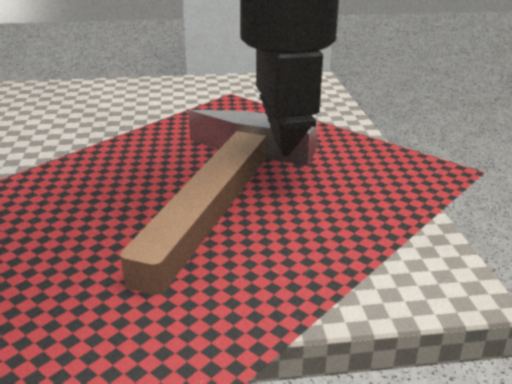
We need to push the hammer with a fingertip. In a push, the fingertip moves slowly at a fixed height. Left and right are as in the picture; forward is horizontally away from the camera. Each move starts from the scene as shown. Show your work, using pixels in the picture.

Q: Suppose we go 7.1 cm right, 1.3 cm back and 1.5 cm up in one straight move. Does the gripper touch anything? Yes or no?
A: Path of the gripper's tip: [284, 153] to [370, 144]
Height above the table: 2.1 cm to 3.6 cm
Nothing is in the way.
Answer: No

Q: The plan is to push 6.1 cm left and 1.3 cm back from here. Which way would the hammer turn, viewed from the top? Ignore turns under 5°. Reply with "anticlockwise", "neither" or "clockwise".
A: Center of mass: [256, 140]
Path: [284, 153] to [212, 159]
Looking along the push, its line passes 4.2 cm left of the center of mass.
Pushing on the left turns it clockwise.
Answer: clockwise
